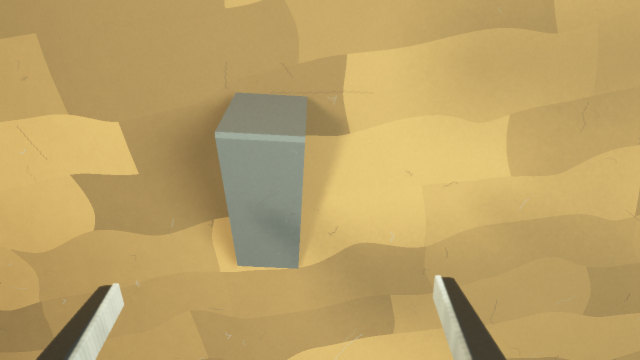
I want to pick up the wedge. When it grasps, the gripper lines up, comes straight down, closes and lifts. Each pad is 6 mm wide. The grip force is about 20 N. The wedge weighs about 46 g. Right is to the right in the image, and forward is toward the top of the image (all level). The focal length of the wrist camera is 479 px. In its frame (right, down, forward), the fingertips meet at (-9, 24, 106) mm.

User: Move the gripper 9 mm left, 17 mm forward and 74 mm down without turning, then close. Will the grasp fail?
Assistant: No.

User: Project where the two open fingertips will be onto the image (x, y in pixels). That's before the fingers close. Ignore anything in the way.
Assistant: (165, 114) and (365, 109)

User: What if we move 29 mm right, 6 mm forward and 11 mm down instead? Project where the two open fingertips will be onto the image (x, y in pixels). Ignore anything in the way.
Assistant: (256, 243) and (546, 236)
